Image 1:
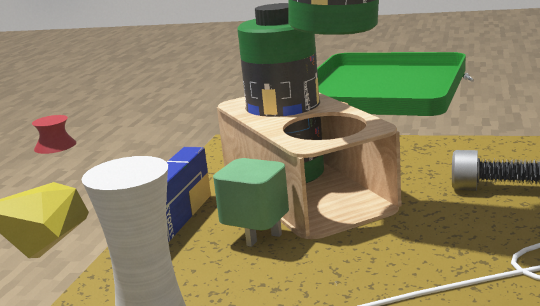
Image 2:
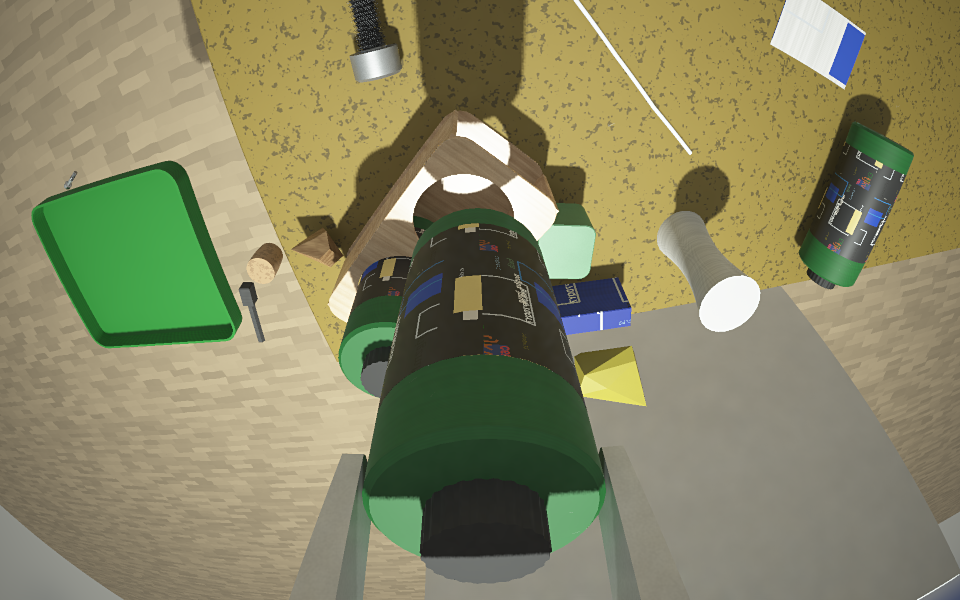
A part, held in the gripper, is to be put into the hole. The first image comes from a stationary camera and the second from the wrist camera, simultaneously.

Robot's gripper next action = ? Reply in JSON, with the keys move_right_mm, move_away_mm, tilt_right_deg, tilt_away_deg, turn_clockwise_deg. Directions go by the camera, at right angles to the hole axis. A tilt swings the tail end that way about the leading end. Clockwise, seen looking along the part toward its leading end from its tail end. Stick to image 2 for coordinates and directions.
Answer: {"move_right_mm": -7.0, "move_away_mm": 14.3, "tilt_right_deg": 0, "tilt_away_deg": 5, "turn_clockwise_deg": 0}
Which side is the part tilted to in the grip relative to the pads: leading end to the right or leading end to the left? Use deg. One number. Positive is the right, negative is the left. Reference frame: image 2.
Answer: 0.0
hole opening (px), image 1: [324, 125]
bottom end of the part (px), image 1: [332, 25]
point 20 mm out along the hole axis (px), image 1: [322, 99]
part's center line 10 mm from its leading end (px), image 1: [333, 10]
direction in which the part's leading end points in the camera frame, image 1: [0.01, 0.92, 0.39]
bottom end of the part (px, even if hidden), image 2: [477, 268]
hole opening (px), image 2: [463, 221]
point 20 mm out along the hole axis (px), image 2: [463, 237]
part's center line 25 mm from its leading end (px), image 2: [478, 296]
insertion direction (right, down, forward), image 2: [-0.02, -0.59, 0.81]
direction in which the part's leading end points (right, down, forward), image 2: [-0.02, -0.52, 0.86]
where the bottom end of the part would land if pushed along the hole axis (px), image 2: [475, 200]
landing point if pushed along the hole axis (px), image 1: [339, 129]
